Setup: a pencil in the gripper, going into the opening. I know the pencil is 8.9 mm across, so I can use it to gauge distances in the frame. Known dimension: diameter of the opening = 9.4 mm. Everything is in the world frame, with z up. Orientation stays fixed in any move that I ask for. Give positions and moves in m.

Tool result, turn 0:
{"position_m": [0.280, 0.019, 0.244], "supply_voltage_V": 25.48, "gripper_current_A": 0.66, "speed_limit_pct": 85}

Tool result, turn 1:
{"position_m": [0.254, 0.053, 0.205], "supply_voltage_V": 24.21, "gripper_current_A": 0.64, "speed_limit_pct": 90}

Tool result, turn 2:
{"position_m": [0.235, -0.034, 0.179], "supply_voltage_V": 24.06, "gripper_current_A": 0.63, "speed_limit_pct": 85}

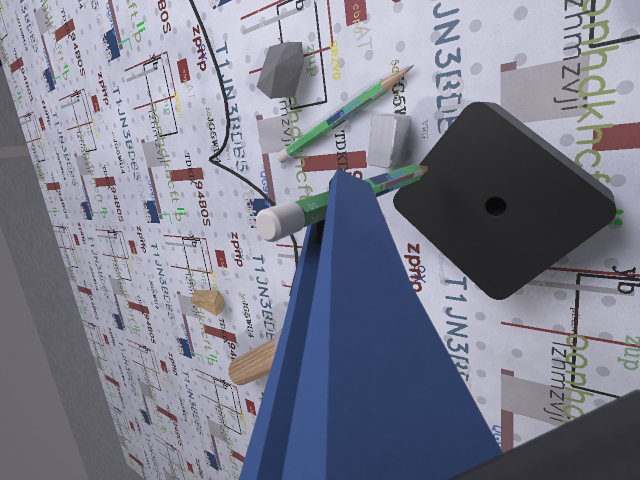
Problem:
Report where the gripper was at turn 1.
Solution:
[0.254, 0.053, 0.205]
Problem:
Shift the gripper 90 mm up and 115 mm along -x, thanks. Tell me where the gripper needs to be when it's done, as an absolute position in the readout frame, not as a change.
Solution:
[0.120, -0.034, 0.269]
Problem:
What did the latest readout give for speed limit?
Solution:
85%
